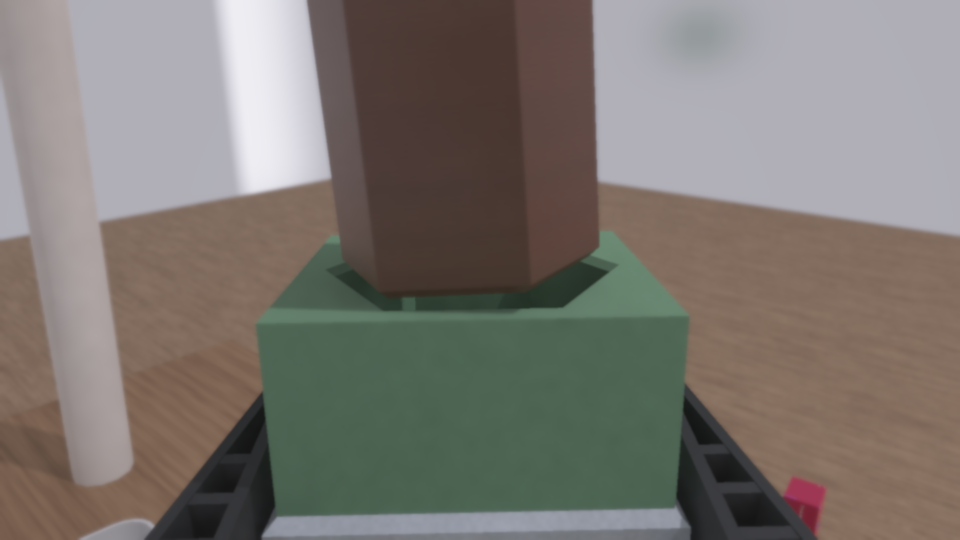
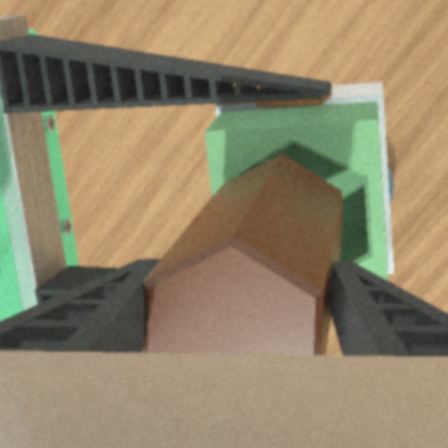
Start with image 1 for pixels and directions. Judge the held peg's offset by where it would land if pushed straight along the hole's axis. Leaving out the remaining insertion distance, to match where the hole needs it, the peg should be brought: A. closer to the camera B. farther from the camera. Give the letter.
B
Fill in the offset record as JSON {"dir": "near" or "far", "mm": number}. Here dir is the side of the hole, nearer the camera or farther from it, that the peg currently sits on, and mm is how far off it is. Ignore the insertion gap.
{"dir": "near", "mm": 4.0}
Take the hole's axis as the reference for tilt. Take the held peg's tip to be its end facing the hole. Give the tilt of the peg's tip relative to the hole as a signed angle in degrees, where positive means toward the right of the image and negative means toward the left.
+4°
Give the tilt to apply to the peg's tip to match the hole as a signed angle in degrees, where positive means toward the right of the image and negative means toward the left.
-4°
